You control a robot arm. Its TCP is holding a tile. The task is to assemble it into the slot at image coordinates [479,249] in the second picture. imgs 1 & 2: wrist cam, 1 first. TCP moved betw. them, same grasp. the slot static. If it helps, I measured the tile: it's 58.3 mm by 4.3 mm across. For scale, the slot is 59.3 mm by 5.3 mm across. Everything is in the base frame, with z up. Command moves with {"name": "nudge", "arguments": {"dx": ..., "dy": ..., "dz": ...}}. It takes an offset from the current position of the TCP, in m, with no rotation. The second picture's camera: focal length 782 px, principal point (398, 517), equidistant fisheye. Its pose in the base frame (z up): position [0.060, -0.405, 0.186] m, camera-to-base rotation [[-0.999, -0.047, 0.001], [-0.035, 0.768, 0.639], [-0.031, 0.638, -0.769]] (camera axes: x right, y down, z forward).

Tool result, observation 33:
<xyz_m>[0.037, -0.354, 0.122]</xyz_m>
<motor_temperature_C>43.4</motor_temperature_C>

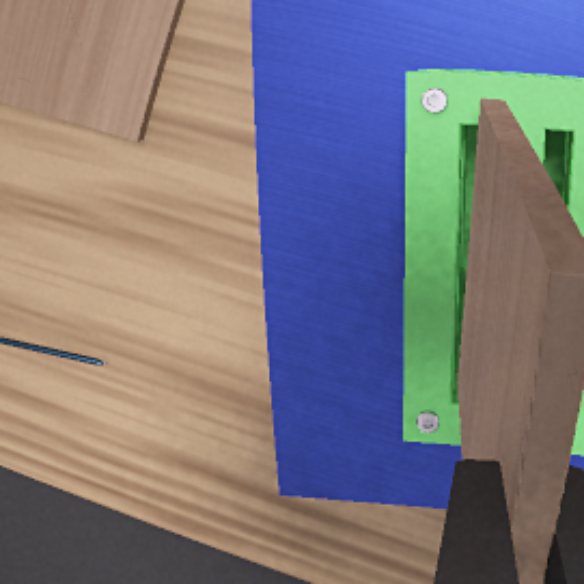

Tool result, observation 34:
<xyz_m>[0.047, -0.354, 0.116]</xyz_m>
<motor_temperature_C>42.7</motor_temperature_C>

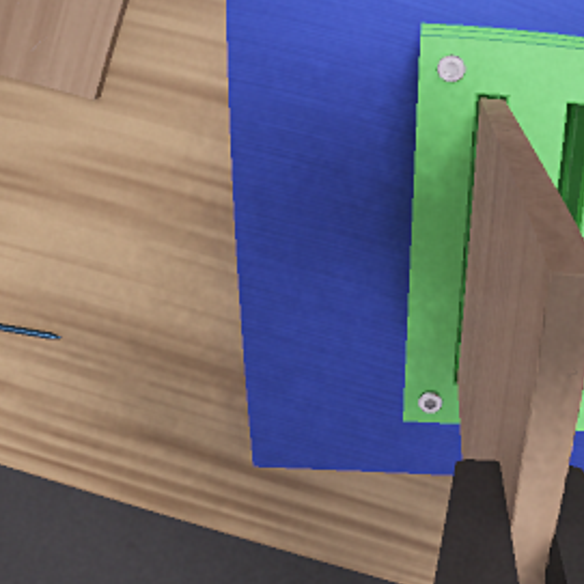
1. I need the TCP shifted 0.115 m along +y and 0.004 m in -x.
{"name": "nudge", "arguments": {"dx": -0.004, "dy": 0.115, "dz": 0.000}}

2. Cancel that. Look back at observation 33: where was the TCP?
[0.037, -0.354, 0.122]

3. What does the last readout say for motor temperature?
42.7 C
